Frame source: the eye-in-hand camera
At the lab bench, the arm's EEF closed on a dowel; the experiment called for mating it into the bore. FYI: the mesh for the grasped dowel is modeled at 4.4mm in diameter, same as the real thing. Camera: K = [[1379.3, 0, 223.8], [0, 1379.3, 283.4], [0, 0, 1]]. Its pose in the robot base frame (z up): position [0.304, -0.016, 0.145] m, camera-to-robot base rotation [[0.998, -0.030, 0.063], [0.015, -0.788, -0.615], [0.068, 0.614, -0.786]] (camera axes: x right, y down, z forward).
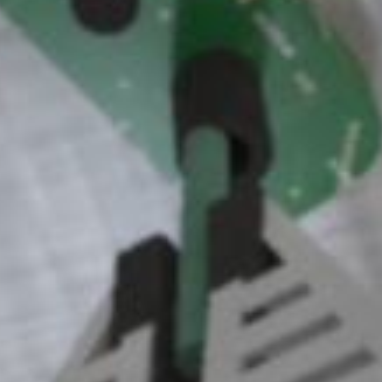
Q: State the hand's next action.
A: Swing the dowel's rear end 4° to the right, pivoting on its tip. Move the dowel 1.9 mm to the right and 3.7 mm further from the camera. Then guide it straight in.

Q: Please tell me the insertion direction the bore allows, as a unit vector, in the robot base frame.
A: [0.00, 0.00, -1.00]

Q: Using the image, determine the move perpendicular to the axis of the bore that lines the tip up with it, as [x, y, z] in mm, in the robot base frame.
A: [2.3, -3.5, 0.0]

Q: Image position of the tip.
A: (205, 146)

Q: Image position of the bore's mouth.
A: (225, 157)

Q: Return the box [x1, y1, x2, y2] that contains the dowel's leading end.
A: [183, 127, 227, 164]

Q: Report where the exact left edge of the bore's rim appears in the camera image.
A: (199, 160)

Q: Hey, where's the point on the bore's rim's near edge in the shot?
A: (222, 135)

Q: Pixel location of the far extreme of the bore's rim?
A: (227, 178)

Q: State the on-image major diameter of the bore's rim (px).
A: 51 px

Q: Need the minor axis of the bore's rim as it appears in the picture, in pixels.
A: 43 px

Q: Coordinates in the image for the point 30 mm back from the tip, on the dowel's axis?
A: (202, 347)

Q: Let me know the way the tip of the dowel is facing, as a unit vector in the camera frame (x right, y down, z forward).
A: [0.00, -0.64, 0.76]

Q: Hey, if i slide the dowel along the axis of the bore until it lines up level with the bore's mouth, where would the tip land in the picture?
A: (203, 128)

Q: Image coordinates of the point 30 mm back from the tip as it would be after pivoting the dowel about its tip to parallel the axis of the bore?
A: (226, 337)
